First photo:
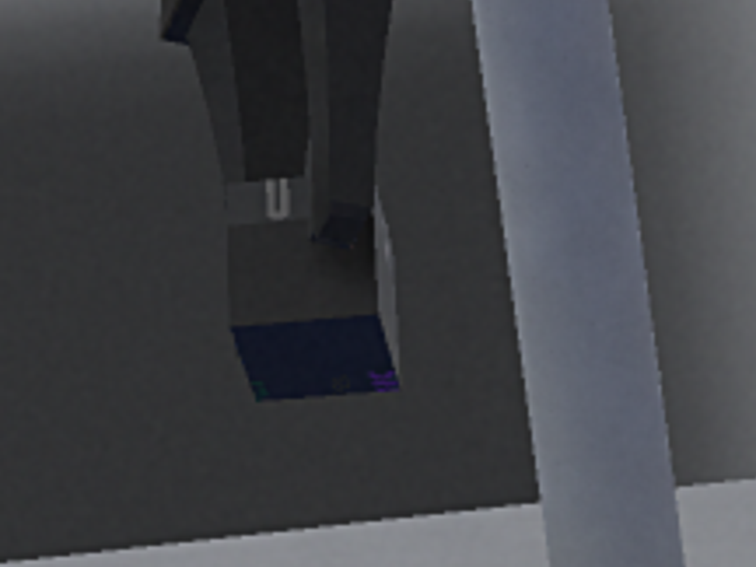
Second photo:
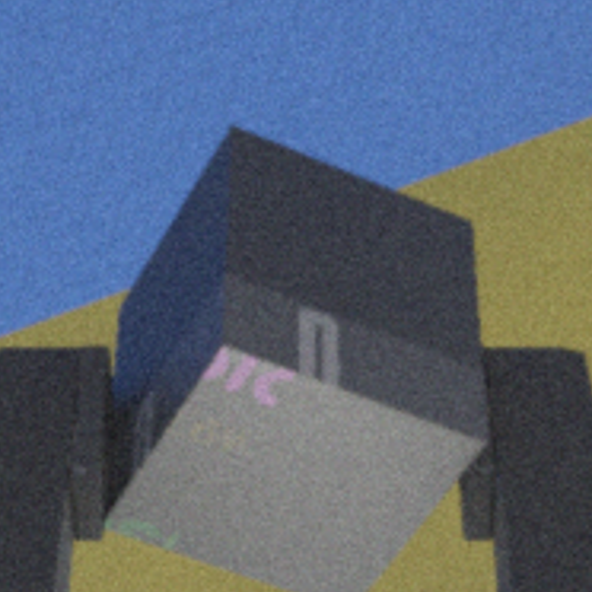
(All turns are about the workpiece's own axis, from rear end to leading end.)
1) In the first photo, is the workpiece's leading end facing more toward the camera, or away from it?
toward

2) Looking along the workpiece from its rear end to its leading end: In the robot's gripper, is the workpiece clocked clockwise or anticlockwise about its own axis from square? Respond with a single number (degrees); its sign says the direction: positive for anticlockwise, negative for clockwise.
-27

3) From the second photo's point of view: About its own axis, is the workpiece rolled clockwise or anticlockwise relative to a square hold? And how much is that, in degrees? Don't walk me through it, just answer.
27° clockwise
